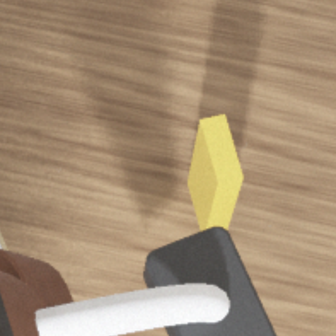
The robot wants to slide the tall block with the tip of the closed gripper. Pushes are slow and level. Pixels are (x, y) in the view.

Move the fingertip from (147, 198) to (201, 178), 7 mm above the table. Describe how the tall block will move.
It slides, and turns clockwise by about 40° (seen from above).
